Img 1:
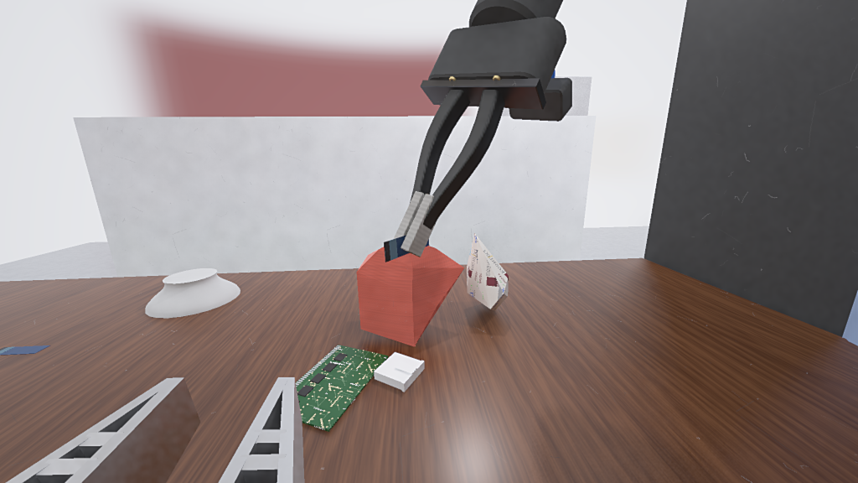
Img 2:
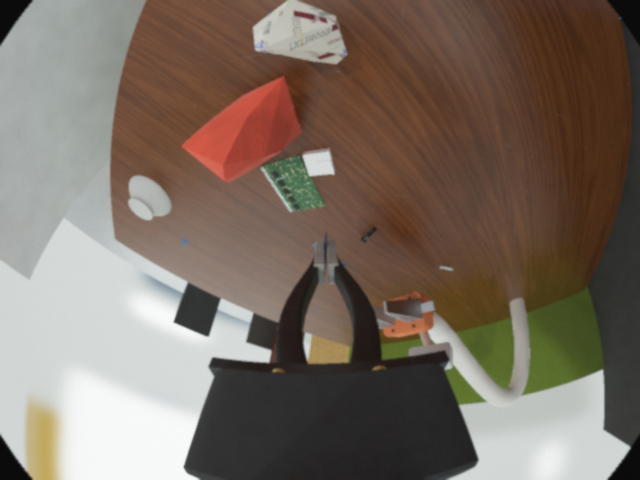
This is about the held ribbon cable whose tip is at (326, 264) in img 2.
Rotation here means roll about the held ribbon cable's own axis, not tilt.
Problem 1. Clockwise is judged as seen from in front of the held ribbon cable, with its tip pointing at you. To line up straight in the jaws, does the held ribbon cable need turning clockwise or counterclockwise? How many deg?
clockwise, 9°
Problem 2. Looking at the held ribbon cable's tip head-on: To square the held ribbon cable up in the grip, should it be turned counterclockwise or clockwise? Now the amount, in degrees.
clockwise, 9°
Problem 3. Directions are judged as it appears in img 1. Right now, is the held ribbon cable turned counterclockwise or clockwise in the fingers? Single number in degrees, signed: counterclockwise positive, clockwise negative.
9
